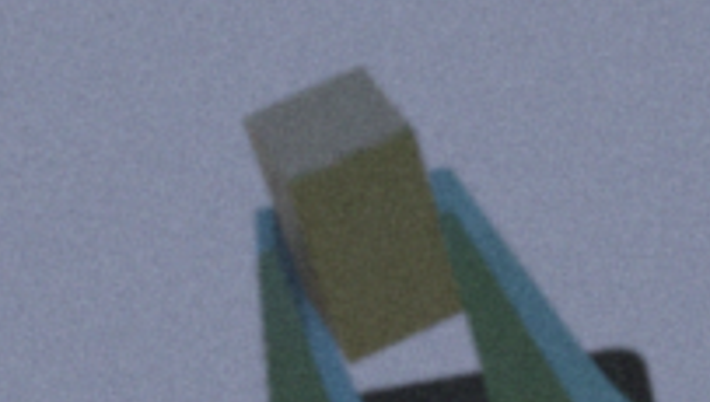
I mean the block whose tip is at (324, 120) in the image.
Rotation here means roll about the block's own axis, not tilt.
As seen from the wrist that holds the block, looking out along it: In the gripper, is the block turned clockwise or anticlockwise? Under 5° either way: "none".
clockwise
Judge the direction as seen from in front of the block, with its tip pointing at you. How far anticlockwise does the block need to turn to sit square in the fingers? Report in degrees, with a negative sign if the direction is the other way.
-19
